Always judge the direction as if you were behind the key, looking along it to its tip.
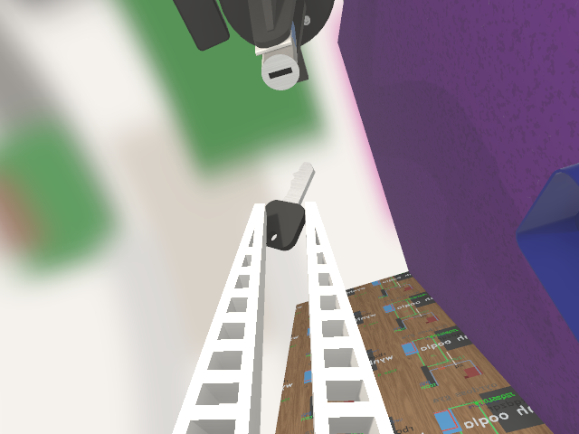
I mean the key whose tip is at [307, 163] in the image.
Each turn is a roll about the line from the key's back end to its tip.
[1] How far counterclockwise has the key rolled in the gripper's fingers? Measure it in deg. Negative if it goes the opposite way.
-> 26

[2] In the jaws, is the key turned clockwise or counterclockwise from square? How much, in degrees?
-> 26 deg counterclockwise
